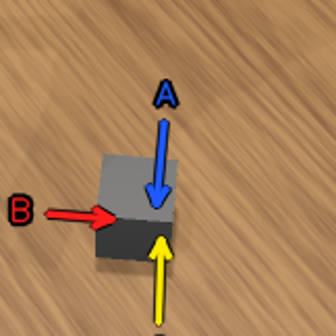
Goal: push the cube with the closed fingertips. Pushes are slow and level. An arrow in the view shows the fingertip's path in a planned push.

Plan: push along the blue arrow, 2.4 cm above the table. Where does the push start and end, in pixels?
From (164, 122) to (156, 204)

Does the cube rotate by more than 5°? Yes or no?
Yes
